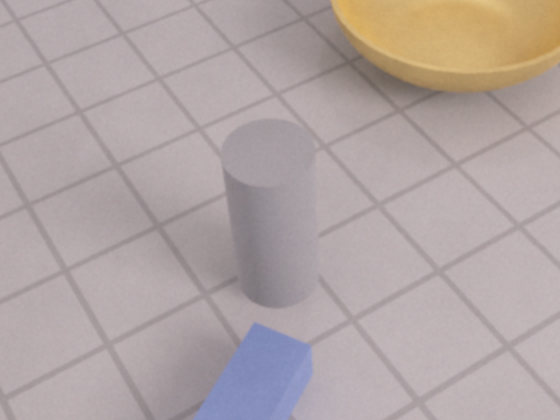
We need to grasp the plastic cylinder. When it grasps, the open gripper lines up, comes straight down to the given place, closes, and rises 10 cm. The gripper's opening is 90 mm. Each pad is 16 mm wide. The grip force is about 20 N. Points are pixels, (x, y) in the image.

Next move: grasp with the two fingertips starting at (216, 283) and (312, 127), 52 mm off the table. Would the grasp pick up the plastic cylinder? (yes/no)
yes
